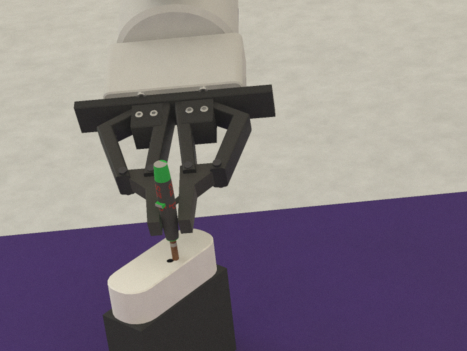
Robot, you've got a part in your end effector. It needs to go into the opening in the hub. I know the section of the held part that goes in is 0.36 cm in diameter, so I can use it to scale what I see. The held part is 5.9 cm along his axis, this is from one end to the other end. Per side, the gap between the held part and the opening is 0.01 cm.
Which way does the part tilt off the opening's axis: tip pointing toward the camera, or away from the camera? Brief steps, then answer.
Tip at (175,258)
50 mm back along its center line: (162,179)
If it were straight, that would be at (163,174)
The difference has a component of 4.5 px toward the camera
At about 0.93 px/mm, that's 4.5 / 0.93 = 4.8 mm
Its top leans asin(4.8 / 50) = 6° that way, so its tip points away from the camera
So: away
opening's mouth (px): (170,260)
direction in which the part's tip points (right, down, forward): [0.10, 0.82, 0.57]

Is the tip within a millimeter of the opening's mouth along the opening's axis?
yes
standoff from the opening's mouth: 0.3 mm
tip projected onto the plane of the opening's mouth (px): (175,259)
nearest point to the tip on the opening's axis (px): (170,260)
